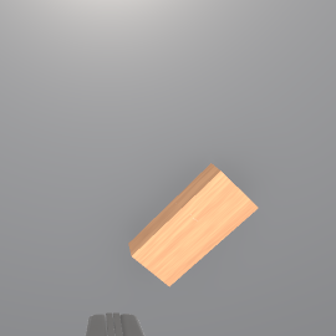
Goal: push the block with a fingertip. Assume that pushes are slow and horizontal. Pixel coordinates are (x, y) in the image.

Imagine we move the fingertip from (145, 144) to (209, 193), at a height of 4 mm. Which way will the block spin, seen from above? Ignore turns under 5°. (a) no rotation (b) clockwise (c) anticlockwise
b
